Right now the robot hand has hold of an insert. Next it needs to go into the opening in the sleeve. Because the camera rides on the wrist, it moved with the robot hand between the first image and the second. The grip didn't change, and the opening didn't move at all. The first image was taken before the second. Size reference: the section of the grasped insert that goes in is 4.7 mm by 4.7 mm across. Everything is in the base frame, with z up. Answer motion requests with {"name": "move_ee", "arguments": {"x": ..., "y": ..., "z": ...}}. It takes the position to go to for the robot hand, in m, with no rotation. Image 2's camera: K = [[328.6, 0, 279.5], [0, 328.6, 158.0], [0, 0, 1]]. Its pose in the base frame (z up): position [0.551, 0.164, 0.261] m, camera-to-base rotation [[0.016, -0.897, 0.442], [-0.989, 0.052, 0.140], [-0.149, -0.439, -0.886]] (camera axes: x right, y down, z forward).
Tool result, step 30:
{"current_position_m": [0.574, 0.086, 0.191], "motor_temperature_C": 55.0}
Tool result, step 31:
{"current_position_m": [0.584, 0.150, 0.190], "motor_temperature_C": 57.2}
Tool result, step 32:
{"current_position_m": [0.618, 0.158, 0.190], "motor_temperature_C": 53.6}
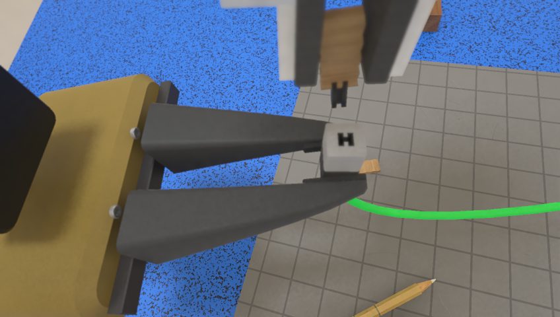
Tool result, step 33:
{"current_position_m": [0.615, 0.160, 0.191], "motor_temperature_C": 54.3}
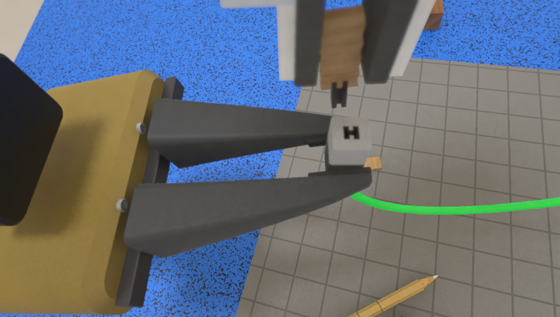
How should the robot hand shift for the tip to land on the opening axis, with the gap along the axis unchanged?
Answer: {"name": "move_ee", "arguments": {"x": 0.605, "y": 0.156, "z": 0.191}}

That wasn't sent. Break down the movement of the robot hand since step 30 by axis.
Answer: [0.041, 0.074, 0.000]
